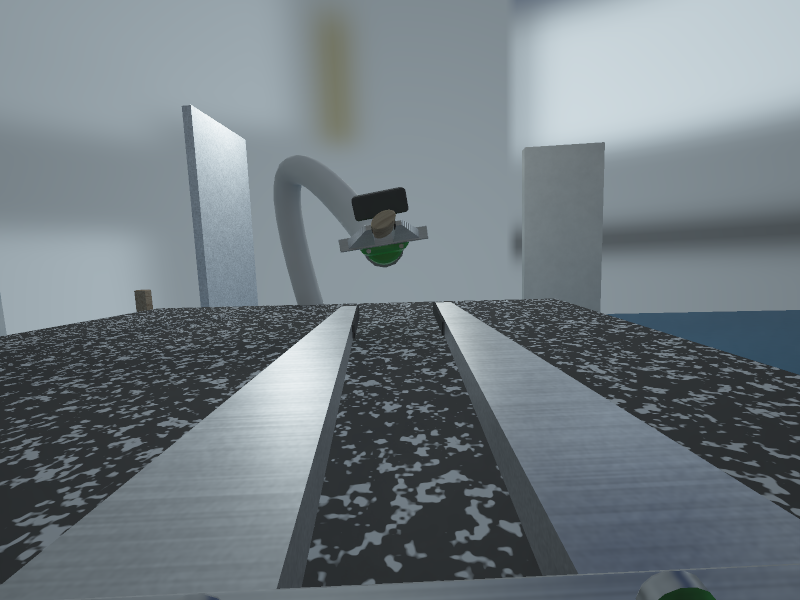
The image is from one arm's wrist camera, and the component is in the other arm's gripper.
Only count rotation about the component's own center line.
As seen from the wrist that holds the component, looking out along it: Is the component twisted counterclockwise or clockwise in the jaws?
Clockwise
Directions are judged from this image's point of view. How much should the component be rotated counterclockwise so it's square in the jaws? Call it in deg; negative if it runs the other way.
-23
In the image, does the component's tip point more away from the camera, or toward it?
Toward
